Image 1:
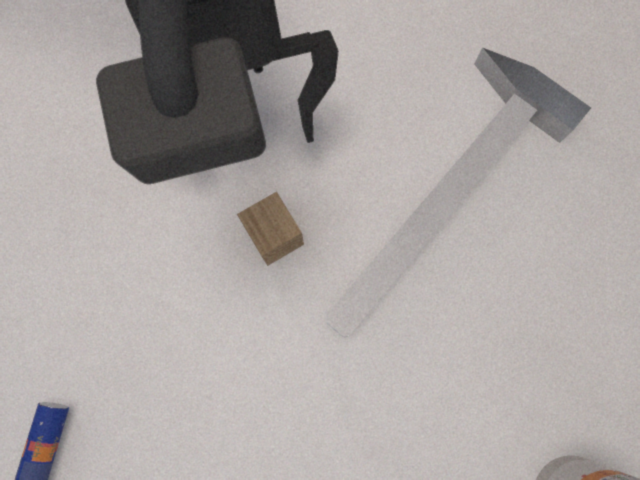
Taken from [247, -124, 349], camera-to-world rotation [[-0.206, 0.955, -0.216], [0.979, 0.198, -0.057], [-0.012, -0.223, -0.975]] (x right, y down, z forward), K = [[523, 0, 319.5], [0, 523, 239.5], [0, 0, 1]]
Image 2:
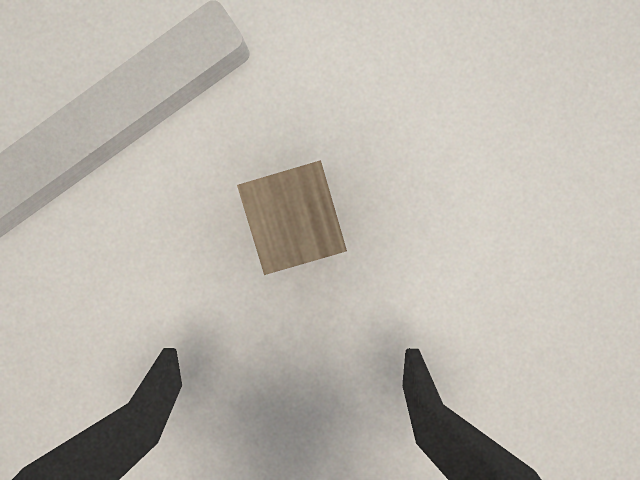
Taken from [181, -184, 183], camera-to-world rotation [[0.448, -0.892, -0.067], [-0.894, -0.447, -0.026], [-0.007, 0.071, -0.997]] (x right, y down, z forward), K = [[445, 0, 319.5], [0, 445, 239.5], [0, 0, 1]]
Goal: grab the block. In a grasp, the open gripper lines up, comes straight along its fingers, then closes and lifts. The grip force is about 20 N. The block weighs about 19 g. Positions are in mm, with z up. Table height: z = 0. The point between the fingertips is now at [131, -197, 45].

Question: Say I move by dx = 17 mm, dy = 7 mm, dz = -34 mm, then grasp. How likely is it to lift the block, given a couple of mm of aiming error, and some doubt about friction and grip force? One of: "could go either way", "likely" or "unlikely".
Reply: unlikely

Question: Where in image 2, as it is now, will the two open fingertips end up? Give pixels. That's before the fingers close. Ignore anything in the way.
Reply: [209, 291] and [390, 291]
